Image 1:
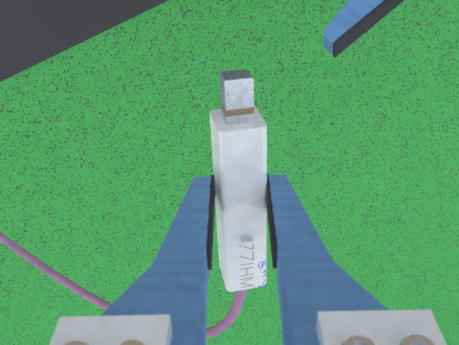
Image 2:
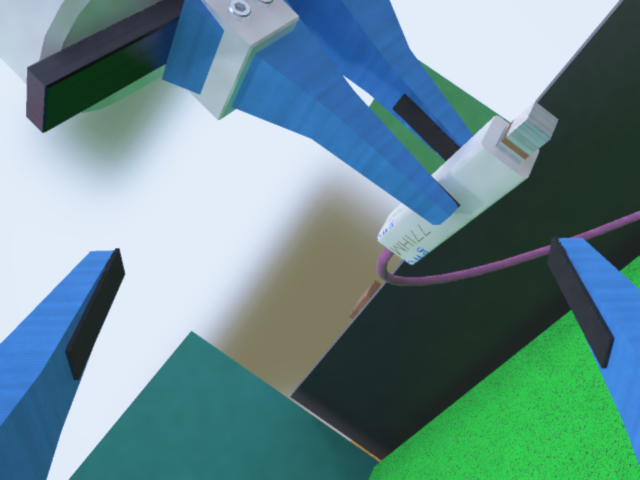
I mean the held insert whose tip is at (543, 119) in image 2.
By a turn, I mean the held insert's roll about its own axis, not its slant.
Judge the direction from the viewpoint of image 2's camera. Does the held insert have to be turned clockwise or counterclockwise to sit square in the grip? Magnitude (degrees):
12° clockwise
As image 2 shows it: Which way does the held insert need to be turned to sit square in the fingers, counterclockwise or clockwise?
Clockwise
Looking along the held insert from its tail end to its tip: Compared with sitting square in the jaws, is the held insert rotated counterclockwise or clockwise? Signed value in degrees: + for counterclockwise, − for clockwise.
-12
